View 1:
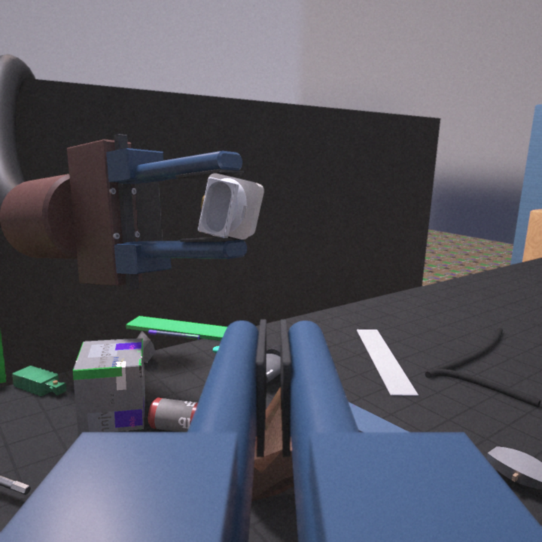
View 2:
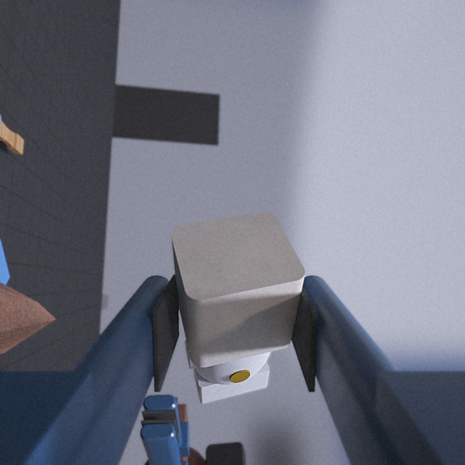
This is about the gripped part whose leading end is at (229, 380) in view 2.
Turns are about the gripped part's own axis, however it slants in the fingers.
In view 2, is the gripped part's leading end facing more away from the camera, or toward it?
away
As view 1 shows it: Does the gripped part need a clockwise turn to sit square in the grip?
no
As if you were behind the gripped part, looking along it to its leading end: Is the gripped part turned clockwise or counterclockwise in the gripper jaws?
counterclockwise
